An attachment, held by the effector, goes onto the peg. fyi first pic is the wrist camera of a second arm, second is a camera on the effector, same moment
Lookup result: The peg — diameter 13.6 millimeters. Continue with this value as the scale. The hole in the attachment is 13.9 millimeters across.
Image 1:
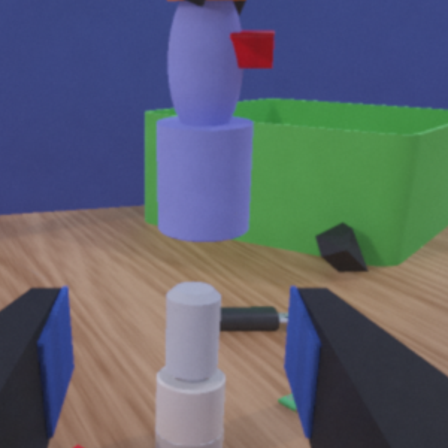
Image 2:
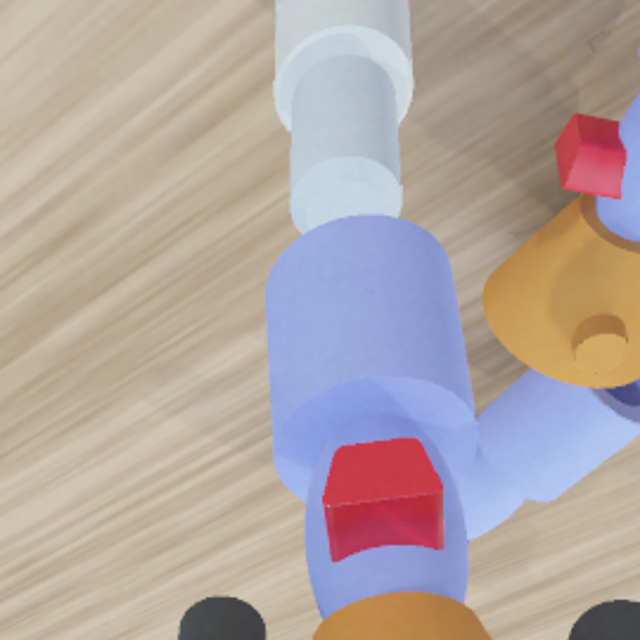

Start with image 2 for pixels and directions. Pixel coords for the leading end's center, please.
x=357, y=290

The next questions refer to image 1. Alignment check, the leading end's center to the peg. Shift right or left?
left

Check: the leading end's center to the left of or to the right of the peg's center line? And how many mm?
right, 2 mm

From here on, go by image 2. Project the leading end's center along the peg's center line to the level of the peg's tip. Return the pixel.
x=355, y=201

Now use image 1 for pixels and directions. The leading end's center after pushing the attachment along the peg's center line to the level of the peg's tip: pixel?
x=201, y=290

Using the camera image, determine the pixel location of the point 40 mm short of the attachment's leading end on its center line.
x=205, y=43

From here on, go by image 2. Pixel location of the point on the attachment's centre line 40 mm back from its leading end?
x=388, y=572

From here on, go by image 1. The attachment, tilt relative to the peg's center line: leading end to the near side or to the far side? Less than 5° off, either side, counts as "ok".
ok

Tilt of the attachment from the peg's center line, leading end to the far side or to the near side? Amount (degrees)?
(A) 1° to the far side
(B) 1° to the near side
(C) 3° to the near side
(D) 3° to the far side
D

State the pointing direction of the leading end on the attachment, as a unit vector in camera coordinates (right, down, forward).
[0.00, 0.89, 0.46]

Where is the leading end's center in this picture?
x=203, y=228

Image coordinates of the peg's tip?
x=194, y=288

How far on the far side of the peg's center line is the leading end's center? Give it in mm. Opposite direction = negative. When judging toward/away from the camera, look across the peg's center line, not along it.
-1

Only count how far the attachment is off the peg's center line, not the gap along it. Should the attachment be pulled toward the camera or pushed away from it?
pushed

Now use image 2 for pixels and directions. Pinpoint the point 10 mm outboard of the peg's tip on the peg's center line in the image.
x=347, y=270

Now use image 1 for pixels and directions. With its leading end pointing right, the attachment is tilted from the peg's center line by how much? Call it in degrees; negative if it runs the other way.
1

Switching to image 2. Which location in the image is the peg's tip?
x=345, y=215

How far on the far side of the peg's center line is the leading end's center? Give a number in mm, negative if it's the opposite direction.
-2

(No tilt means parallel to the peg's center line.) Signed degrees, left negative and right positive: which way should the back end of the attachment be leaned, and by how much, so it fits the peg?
-3°

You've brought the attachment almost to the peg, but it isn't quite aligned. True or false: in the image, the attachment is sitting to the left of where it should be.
False
